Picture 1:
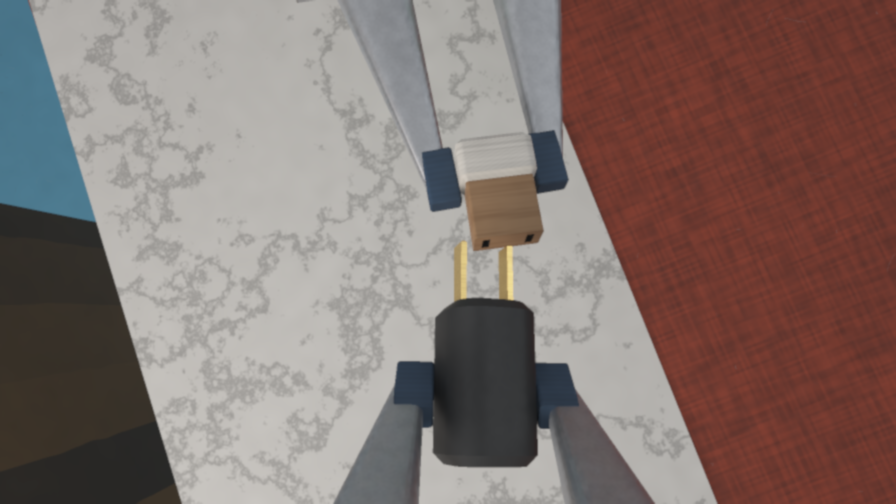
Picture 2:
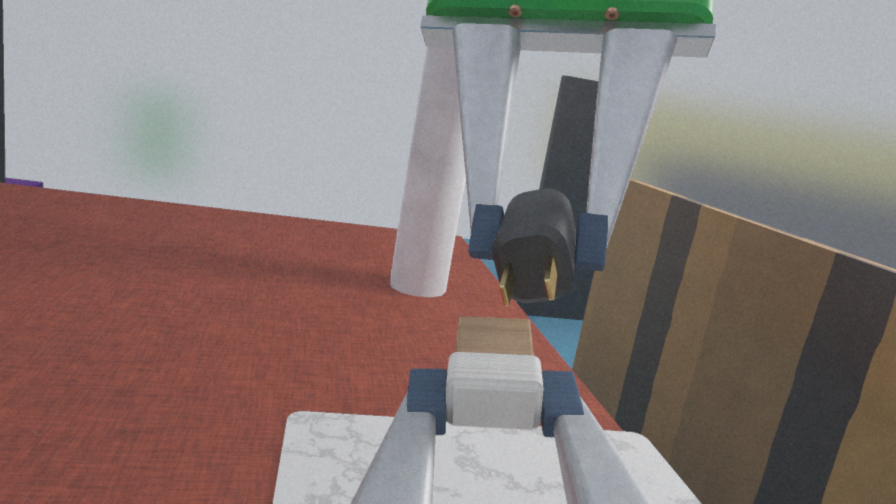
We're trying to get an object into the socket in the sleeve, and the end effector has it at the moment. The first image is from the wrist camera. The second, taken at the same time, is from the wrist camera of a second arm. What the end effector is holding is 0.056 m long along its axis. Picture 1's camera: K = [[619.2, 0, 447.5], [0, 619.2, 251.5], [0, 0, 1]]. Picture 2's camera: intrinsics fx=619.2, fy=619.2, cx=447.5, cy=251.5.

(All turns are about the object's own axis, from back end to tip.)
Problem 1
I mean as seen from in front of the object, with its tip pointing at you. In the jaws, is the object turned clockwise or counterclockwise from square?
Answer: Counterclockwise
